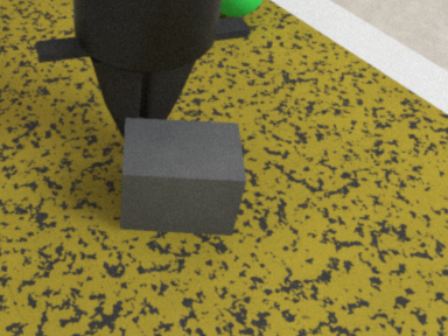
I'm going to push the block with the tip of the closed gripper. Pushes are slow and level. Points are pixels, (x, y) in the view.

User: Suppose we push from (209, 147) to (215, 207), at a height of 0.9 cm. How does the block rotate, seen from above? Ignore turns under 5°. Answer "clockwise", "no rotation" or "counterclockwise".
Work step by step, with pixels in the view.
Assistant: In the view, it goes mostly down.
The center of mass is at (178, 176). Projected to the push's height, it's at (176, 193).
The push's line passes right of the center of mass.
Pushing down, right of the center of mass, turns it clockwise.
Answer: clockwise
